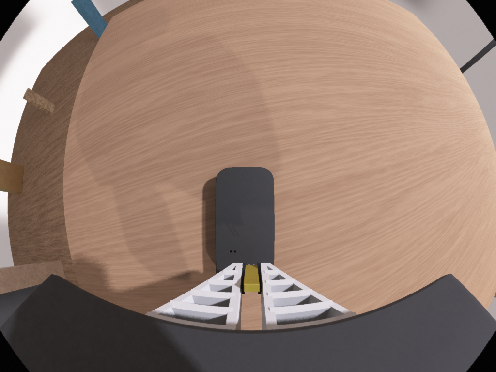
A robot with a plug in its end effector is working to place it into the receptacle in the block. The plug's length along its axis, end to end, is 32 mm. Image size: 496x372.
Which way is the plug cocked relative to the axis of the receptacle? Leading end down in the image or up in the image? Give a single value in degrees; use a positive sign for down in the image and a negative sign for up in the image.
0

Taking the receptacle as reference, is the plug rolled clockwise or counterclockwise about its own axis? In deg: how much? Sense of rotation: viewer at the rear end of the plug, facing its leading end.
Hard to tell from this view: probably between 8° clockwise and 38° counterclockwise. I'd look again from closer, or from another side.

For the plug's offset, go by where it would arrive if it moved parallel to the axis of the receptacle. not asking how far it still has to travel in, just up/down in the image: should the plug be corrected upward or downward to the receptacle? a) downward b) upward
b

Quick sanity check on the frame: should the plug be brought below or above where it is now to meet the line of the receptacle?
Above

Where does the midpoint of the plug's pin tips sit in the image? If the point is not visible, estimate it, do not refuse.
(251, 264)

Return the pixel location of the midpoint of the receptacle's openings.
(232, 251)

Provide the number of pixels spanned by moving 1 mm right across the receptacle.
1.6

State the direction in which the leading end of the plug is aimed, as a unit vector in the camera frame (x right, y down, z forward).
[0.02, 0.14, 0.99]

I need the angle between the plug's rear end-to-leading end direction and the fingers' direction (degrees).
24

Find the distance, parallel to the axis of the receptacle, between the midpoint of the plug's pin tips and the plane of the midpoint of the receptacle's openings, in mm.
Unclear when looking along the axis: about 5 to 17 mm. A side view would help.

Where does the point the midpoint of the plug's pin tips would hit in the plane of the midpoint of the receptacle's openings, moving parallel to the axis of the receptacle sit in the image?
(251, 259)

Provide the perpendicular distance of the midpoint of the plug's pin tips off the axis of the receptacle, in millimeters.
12.8
